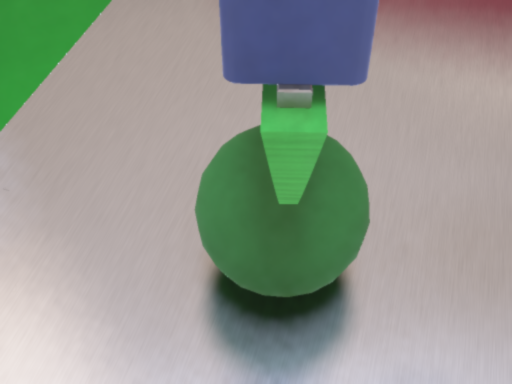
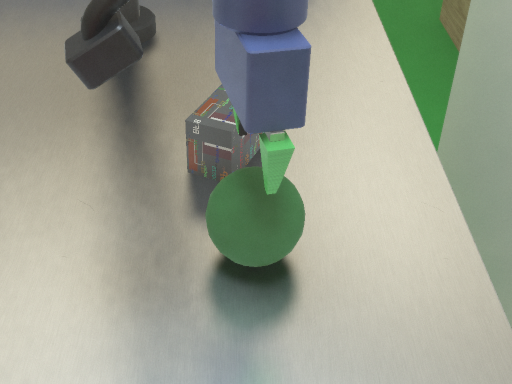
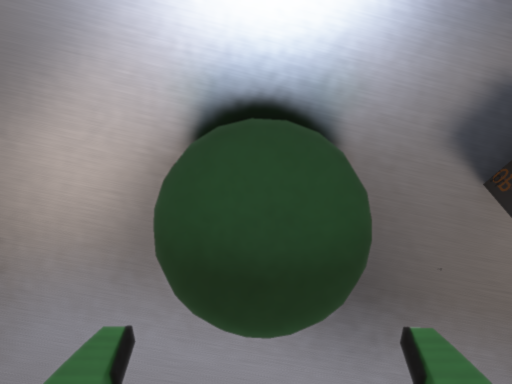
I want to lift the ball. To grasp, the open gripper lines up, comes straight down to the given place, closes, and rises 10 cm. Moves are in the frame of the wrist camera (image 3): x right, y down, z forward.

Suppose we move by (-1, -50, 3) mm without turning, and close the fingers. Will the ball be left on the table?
Yes
